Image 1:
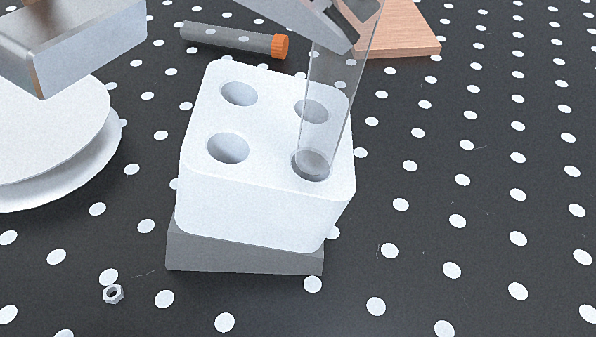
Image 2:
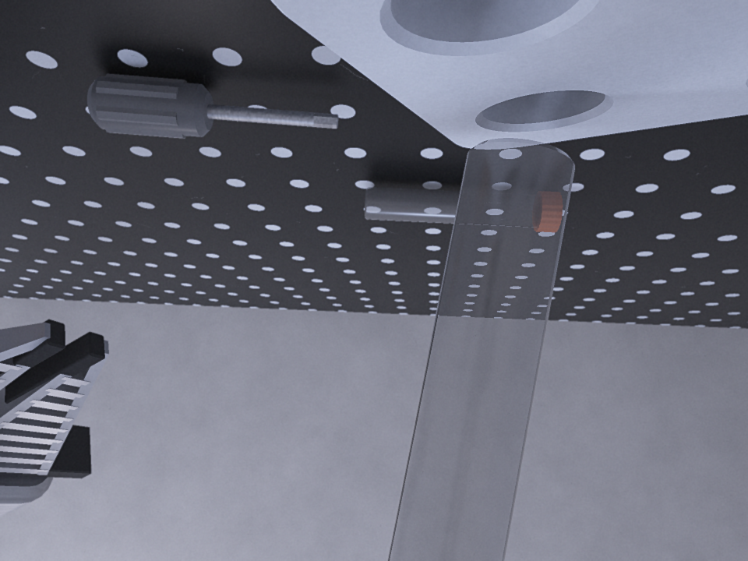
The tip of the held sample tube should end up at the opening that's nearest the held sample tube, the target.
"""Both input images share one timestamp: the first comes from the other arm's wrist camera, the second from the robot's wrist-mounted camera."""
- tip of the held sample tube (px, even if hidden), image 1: (314, 159)
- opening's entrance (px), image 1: (311, 163)
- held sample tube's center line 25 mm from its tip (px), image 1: (321, 129)
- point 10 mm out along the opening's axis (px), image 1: (317, 150)
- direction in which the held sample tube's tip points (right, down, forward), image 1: [-0.09, 0.50, 0.86]
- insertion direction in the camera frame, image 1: [-0.28, 0.63, 0.73]
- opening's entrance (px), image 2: (542, 113)
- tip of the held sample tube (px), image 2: (520, 157)
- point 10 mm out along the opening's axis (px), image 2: (544, 171)
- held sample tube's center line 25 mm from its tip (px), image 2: (494, 297)
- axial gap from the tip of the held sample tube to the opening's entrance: 7.2 mm
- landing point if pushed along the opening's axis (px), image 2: (518, 115)
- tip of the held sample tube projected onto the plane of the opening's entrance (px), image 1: (309, 169)
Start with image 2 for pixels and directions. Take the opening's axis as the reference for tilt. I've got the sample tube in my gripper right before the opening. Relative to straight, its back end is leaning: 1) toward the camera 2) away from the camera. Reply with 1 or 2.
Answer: 1
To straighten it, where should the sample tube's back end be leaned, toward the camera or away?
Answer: It should be leaned away from the camera.
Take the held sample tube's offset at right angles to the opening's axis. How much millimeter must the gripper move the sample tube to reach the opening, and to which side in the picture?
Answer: 3.8 mm to the right
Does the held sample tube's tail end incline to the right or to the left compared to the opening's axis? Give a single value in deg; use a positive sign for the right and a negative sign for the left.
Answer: -12
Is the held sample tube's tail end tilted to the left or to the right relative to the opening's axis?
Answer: left
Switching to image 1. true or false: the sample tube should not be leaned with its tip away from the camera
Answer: true
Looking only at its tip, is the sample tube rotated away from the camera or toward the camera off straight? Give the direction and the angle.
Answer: Away from the camera, 14°
